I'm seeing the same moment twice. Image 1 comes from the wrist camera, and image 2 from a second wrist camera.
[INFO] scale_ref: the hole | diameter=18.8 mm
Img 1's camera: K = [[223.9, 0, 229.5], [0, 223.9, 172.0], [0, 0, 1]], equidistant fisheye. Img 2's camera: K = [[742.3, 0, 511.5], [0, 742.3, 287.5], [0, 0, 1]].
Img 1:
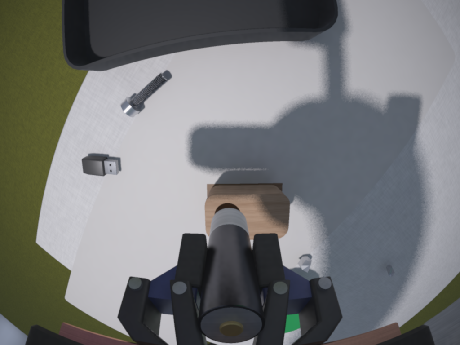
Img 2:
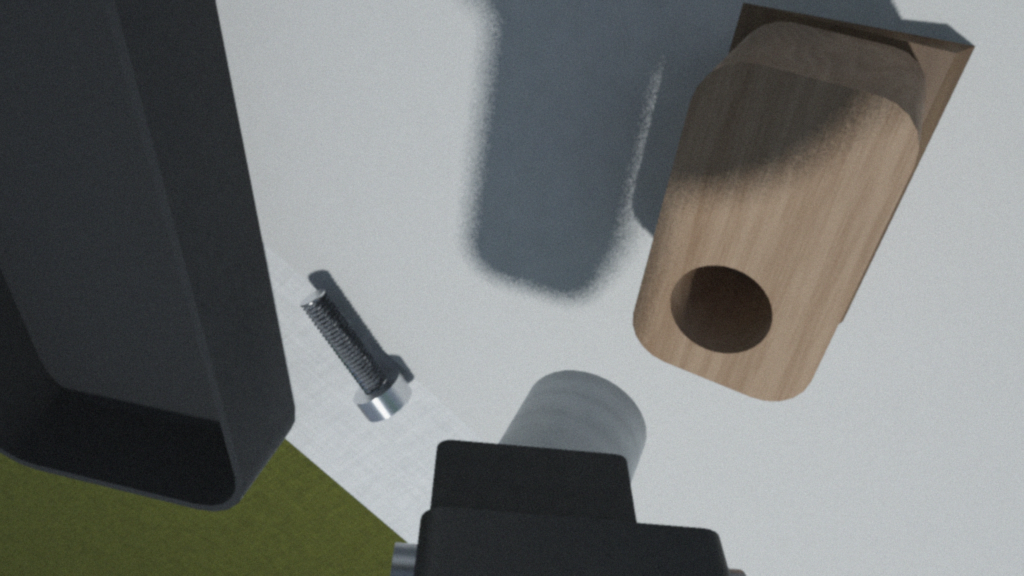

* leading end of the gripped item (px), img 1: (229, 223)
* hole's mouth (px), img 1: (227, 215)
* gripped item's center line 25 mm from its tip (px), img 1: (229, 250)
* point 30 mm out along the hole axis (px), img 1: (227, 232)
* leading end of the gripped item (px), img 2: (585, 420)
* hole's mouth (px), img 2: (719, 310)
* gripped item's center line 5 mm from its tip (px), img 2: (574, 442)
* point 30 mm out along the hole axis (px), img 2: (671, 406)
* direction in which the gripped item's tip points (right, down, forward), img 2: [0.38, -0.49, 0.79]
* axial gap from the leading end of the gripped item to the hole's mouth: 41.6 mm
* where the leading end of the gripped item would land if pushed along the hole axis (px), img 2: (670, 286)
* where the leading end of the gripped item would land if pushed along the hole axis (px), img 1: (229, 202)
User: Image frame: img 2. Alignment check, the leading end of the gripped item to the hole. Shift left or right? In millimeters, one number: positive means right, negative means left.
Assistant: 10.0
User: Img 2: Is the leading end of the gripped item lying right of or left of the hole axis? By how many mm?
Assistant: left, 10.0 mm
